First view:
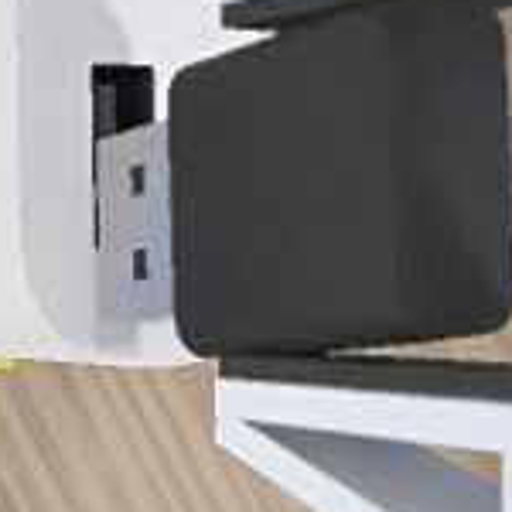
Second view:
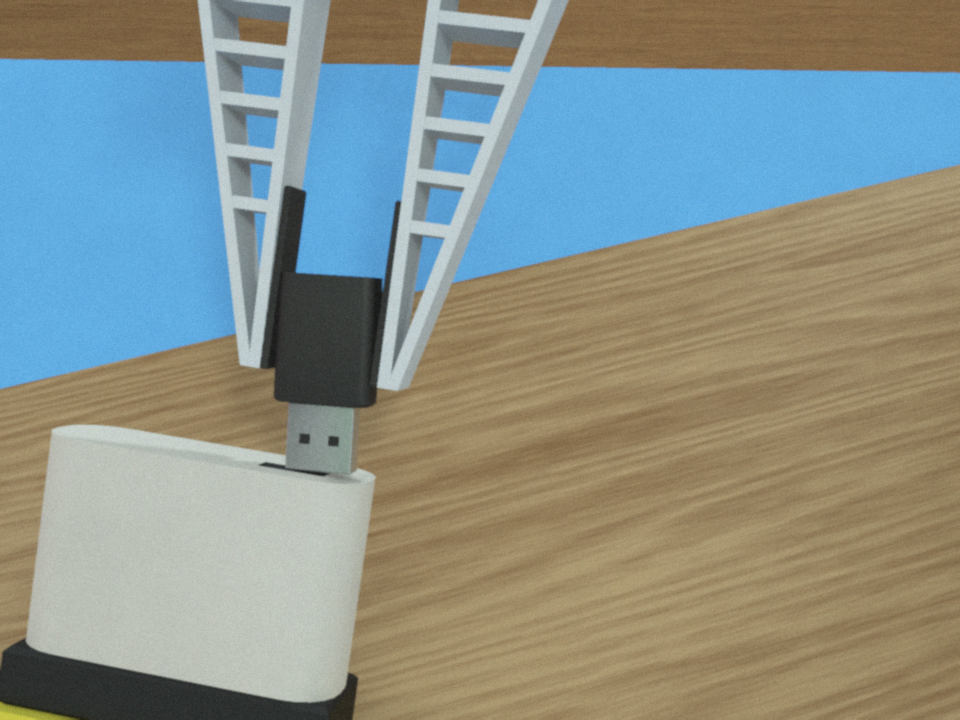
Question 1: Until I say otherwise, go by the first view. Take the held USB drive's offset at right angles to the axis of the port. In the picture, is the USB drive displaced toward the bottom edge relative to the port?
Yes
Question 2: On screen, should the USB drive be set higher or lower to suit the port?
higher
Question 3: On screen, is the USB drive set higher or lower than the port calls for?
lower
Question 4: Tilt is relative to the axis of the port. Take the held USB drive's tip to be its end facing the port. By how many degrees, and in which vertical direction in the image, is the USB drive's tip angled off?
5° down
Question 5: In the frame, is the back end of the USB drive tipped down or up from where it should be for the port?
up
